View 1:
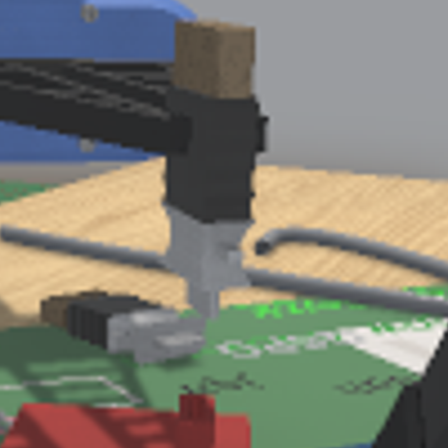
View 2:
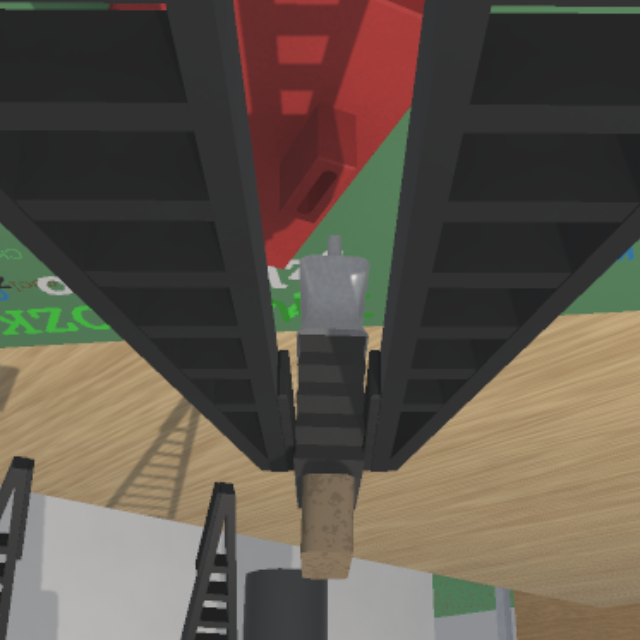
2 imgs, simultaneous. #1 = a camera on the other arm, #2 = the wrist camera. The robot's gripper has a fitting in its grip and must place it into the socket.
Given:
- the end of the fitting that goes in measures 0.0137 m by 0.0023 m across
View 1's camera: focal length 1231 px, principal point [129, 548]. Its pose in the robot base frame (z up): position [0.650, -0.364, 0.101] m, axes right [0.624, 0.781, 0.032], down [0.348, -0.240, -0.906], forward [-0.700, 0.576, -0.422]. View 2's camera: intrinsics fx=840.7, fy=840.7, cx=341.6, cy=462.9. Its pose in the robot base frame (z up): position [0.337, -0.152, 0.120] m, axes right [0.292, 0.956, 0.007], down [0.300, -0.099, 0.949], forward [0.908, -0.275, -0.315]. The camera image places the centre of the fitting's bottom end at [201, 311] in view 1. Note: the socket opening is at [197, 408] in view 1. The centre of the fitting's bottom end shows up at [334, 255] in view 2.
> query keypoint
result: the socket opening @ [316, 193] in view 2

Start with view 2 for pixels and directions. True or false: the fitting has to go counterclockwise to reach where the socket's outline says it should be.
False.
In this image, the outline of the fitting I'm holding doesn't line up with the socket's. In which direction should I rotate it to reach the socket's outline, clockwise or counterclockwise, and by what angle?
Clockwise, 24°.
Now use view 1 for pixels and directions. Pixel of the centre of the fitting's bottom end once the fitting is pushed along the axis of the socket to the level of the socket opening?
[196, 395]
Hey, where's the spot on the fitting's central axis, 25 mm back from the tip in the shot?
[207, 189]
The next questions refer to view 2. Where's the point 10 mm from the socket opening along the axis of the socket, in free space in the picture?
[316, 238]
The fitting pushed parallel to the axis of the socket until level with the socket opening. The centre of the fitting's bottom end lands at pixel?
[333, 167]
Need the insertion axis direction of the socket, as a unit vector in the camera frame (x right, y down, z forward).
[-0.01, -0.95, 0.32]
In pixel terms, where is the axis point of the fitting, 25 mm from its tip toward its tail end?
[330, 385]
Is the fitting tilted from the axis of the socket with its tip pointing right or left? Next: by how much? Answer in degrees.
2° right
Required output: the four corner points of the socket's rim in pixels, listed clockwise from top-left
[324, 169], [339, 173], [308, 215], [294, 211]
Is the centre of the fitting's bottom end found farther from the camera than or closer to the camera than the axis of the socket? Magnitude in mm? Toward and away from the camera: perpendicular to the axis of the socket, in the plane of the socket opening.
8 mm closer
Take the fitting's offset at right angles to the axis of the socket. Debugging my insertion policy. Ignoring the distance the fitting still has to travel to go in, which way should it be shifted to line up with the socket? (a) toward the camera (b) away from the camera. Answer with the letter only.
b
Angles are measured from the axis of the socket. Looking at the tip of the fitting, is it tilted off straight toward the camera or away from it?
Toward
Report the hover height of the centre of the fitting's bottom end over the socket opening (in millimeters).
19
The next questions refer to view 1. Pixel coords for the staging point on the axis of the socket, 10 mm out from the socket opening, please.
[199, 362]
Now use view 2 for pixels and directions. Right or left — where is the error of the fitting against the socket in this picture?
Right
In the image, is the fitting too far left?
No
